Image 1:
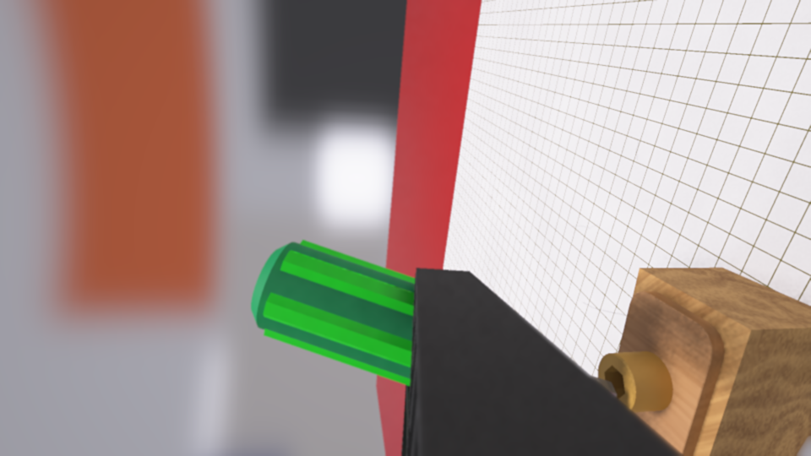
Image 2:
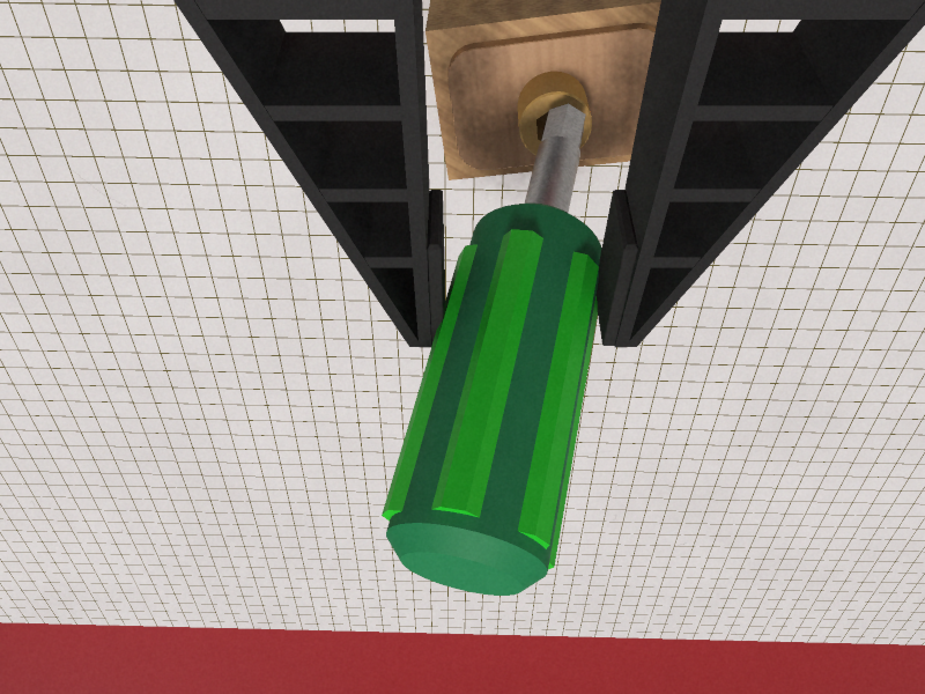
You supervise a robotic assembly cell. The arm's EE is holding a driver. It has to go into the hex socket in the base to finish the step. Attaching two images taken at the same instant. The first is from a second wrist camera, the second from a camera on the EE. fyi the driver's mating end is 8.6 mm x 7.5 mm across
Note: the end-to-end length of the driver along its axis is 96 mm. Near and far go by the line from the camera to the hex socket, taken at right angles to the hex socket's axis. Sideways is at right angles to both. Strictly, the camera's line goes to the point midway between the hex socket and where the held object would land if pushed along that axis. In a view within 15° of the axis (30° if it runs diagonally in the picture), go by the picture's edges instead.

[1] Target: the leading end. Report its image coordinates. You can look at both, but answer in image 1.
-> (608, 398)
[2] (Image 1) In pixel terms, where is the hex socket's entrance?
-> (614, 382)
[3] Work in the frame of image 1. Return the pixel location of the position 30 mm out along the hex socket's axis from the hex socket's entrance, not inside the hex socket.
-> (511, 388)
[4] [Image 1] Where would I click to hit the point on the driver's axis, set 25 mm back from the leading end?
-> (519, 367)
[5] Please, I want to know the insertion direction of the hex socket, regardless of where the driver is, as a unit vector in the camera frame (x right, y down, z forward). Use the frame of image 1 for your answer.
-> [0.98, 0.01, 0.19]
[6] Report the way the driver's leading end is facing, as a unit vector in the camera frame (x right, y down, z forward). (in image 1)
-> [0.95, 0.32, -0.01]
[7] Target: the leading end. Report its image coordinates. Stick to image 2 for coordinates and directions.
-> (567, 118)
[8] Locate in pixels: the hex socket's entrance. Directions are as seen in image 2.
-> (555, 127)
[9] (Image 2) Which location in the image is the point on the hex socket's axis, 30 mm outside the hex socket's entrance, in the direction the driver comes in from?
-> (567, 199)
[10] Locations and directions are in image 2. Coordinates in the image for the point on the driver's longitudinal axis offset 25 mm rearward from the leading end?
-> (546, 208)
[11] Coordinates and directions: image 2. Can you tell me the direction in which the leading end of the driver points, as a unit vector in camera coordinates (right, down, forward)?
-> [0.23, -0.84, 0.50]
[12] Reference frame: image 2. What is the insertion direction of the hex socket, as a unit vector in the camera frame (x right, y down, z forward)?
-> [0.02, -0.66, 0.75]
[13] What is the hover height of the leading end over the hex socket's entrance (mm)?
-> 3.5
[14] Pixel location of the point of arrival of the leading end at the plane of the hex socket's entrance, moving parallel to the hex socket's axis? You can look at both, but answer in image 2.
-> (565, 111)
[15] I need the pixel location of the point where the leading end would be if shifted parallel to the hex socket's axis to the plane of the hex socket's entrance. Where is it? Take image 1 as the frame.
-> (620, 397)
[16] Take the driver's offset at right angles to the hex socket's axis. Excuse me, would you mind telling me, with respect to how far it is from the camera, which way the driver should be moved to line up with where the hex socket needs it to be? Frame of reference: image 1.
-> Farther from the camera
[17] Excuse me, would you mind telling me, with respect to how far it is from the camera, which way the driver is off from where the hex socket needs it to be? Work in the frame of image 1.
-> Too near the camera
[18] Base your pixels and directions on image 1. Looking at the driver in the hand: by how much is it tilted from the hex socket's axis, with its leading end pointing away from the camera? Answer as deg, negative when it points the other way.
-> -3
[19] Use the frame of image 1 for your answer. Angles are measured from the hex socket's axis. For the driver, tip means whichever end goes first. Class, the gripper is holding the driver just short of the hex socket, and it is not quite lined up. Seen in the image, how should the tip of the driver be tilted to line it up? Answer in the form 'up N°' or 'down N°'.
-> up 21°
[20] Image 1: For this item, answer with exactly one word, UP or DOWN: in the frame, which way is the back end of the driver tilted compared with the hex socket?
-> UP
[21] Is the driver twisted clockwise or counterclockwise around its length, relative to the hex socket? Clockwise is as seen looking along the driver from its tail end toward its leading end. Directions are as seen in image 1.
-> Clockwise
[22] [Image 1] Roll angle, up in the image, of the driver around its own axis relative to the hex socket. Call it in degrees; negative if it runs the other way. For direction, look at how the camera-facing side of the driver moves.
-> -7
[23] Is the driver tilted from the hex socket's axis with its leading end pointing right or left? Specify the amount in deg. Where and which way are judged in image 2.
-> 16° right
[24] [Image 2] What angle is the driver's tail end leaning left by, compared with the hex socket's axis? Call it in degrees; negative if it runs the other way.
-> 16
